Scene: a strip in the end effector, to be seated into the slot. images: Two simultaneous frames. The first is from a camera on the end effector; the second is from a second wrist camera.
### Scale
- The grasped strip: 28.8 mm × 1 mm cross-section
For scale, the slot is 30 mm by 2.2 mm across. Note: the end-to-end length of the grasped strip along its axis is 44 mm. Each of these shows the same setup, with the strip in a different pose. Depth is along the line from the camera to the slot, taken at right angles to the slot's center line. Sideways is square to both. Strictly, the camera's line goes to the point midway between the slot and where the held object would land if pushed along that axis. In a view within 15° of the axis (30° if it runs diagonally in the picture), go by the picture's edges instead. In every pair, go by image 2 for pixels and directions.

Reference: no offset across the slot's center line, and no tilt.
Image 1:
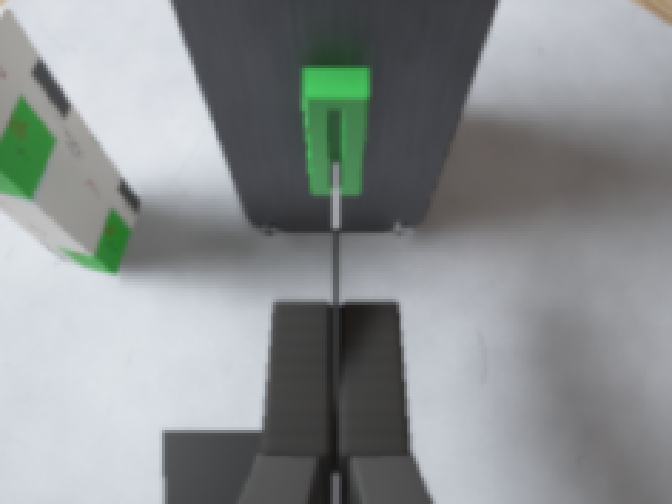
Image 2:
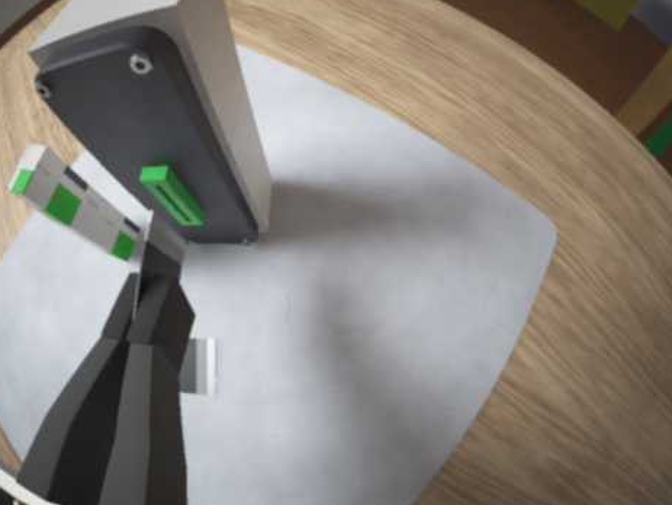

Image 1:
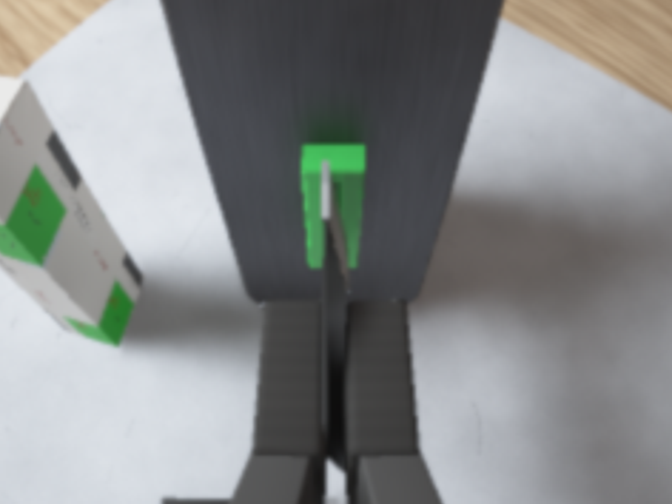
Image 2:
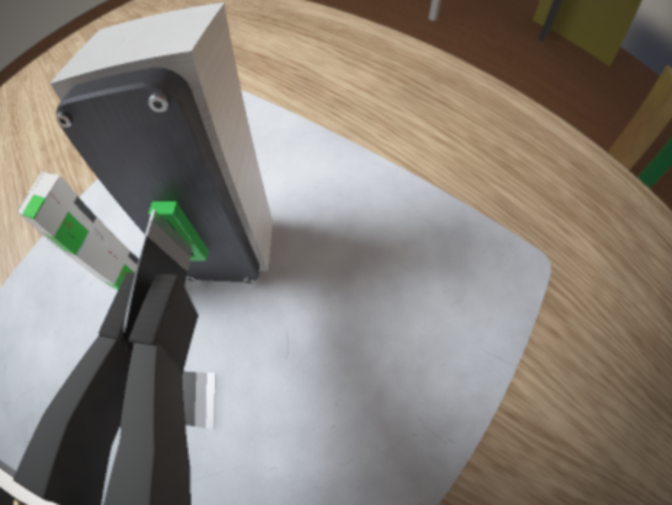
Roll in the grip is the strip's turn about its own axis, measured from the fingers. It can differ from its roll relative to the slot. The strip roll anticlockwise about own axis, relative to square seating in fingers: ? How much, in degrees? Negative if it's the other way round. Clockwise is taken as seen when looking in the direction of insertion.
7
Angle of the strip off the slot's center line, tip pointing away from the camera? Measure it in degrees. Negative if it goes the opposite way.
0

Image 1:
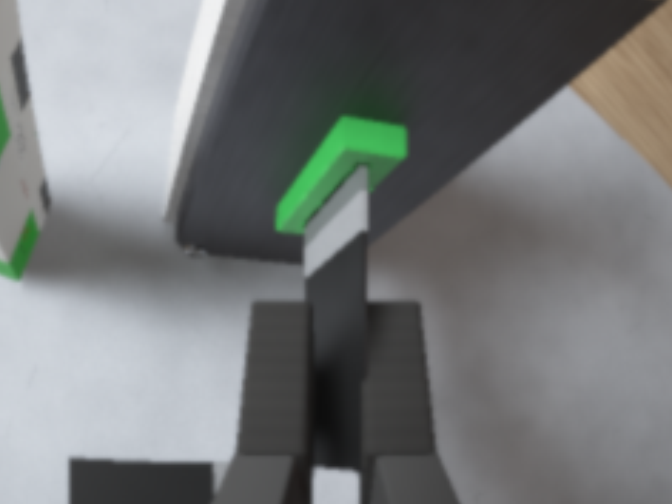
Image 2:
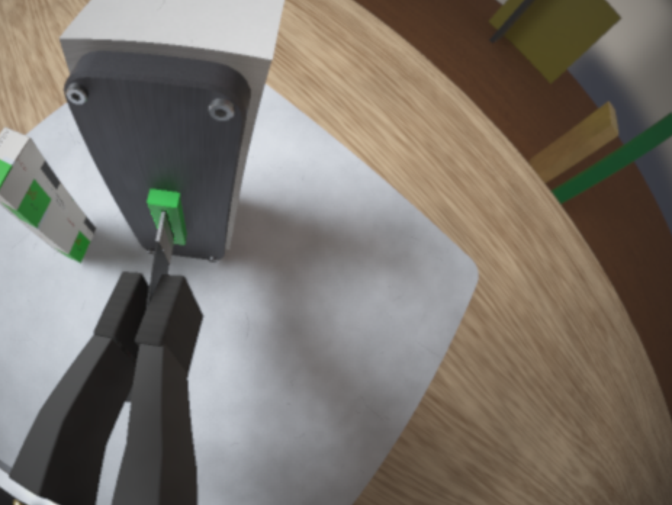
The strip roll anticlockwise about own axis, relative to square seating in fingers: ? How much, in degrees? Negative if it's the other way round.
-19
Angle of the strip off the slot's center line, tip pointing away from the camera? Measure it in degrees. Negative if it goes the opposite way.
0

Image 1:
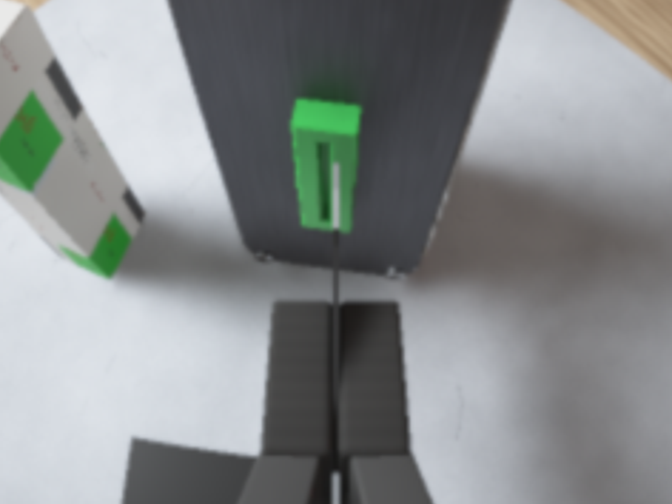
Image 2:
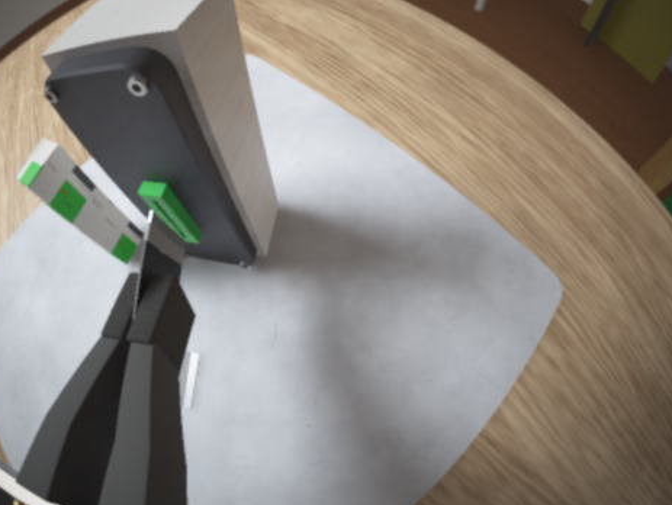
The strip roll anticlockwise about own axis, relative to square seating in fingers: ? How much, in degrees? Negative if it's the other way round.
0

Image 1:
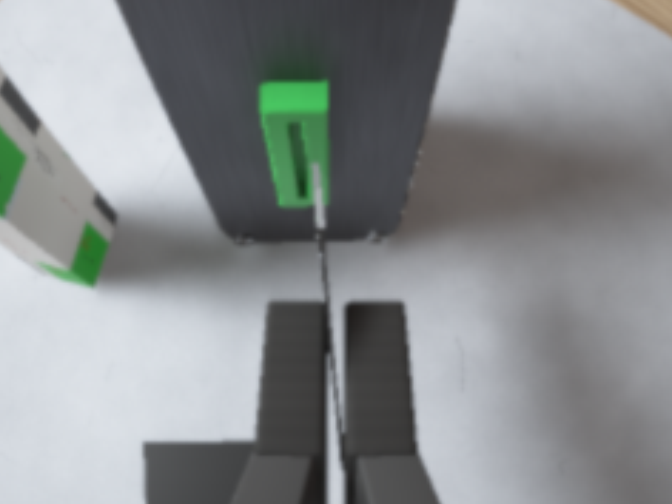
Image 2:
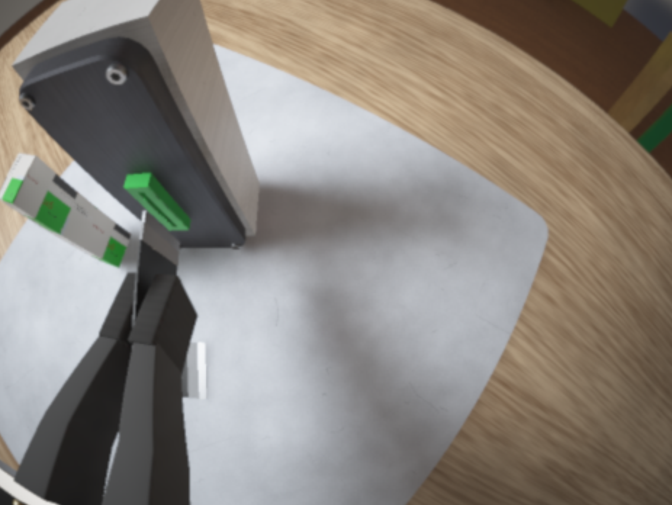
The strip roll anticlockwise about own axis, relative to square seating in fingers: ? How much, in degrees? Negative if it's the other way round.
0
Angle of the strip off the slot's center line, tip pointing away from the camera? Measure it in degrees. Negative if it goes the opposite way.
3

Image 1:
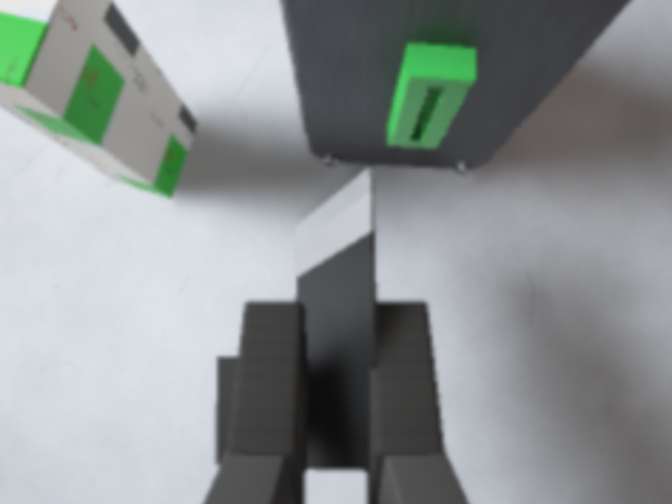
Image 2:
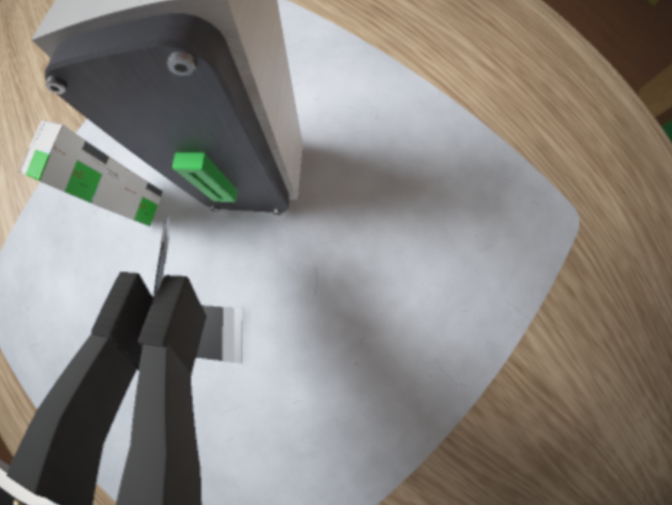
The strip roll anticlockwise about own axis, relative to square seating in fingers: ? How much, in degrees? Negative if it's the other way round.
-26
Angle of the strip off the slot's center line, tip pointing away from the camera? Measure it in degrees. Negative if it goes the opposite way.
12
